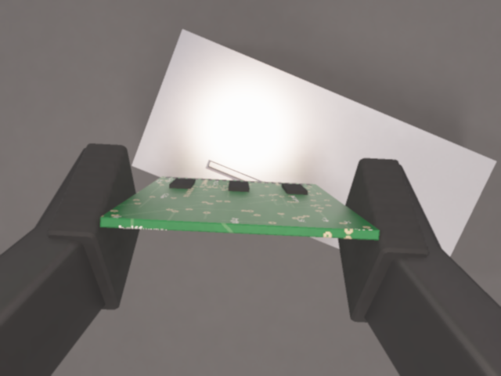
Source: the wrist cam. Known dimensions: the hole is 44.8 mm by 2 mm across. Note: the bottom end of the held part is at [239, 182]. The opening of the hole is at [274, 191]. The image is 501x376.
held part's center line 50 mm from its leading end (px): [240, 220]
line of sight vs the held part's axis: 8°
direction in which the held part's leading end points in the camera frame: [-0.02, -0.14, 0.99]
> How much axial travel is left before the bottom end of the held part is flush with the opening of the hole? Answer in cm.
Can't tell exactly from nearly end-on: roughly 0.90 to 2.30 cm. A look from the side would settle it.
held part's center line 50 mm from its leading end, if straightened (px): [235, 218]
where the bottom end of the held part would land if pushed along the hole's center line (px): [239, 178]
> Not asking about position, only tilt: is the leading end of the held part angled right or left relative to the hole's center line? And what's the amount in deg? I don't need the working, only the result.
left, 1°
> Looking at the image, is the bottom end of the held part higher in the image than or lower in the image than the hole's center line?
higher
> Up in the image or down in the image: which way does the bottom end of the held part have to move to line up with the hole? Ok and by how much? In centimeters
down, 0.40 cm
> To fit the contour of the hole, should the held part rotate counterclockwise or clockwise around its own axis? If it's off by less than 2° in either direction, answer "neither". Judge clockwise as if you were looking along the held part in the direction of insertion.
clockwise
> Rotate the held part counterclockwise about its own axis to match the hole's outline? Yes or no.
no
